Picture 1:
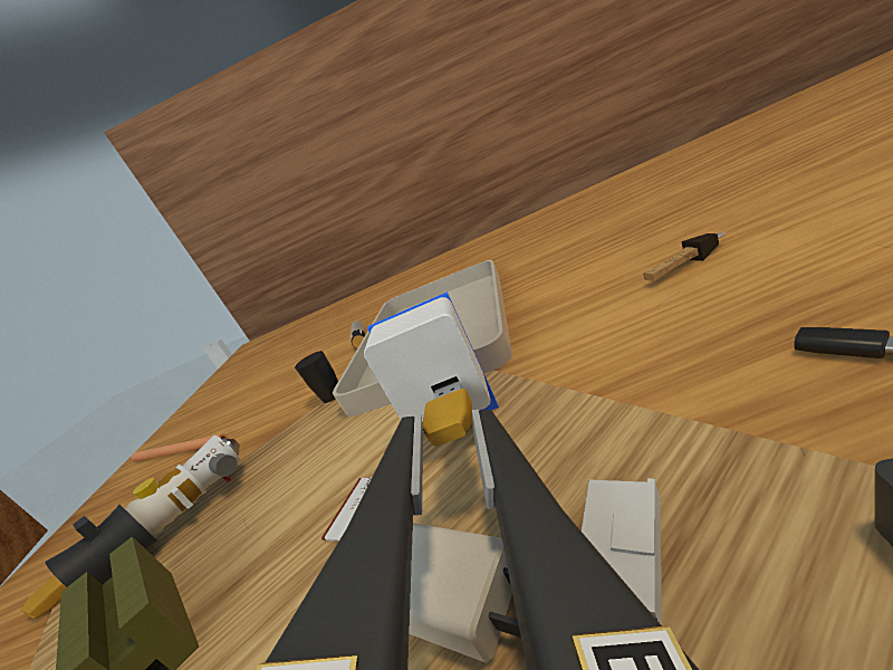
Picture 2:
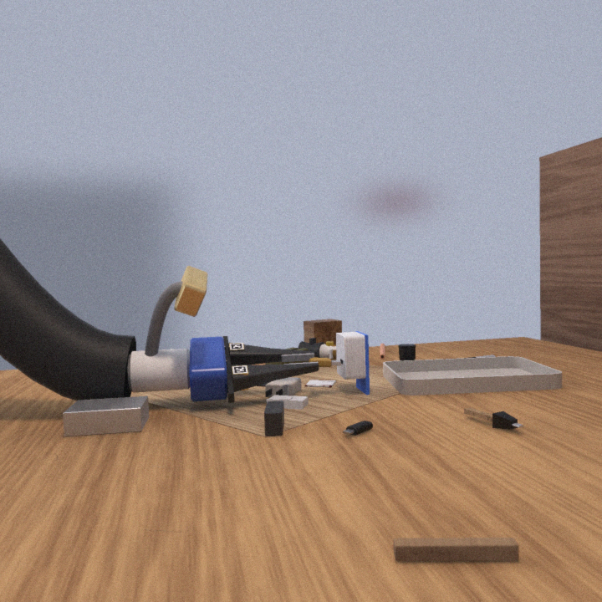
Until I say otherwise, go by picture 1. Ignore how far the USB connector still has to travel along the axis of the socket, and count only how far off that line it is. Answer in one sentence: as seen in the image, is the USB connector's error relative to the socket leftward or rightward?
Its error is rightward.
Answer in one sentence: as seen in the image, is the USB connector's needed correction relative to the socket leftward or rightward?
Its needed correction is leftward.
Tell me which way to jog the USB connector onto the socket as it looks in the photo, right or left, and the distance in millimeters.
Left, 1.3 millimeters
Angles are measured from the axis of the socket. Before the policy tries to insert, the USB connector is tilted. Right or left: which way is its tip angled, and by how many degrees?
Right, 4 degrees
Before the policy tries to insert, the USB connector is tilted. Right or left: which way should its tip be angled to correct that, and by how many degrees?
Left, 4 degrees
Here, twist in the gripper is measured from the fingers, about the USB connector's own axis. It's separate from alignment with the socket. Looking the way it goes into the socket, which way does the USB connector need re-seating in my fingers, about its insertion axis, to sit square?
Clockwise
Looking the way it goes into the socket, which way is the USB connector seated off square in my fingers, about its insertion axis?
Counterclockwise
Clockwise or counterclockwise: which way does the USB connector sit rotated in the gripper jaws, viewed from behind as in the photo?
Counterclockwise
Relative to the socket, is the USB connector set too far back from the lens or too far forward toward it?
Too far back from the lens, 1.0 mm.
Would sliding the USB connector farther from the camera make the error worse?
Yes
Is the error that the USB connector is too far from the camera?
Yes
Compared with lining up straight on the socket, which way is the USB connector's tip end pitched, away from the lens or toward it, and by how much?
Away from the lens, 5°
